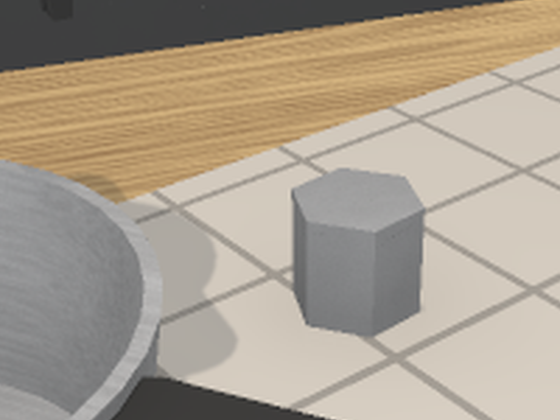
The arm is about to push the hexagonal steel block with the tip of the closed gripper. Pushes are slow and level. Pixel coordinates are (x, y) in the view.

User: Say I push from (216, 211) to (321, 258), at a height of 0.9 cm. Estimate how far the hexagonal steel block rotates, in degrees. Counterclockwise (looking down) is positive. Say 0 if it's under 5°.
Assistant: 0
